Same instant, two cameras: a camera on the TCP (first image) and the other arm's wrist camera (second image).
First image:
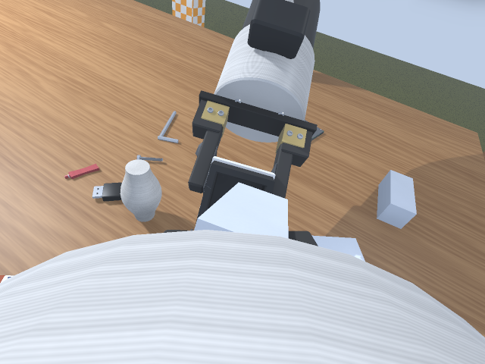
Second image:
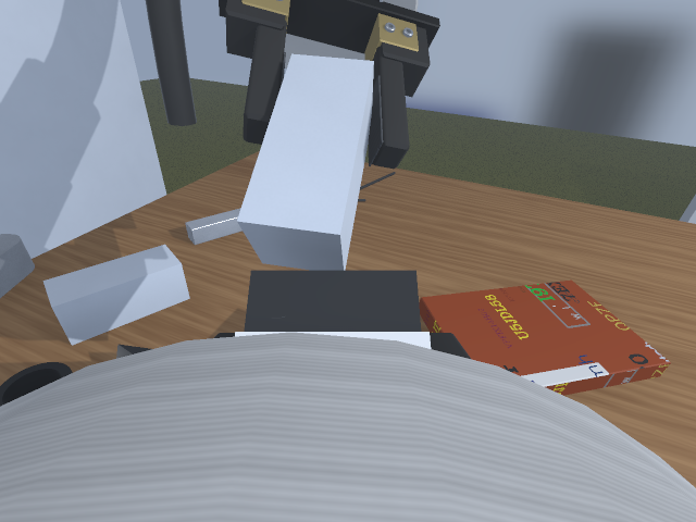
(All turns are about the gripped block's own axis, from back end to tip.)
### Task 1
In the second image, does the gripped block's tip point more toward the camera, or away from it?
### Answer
toward
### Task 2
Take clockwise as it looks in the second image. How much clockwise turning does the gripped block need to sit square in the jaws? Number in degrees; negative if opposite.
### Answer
18
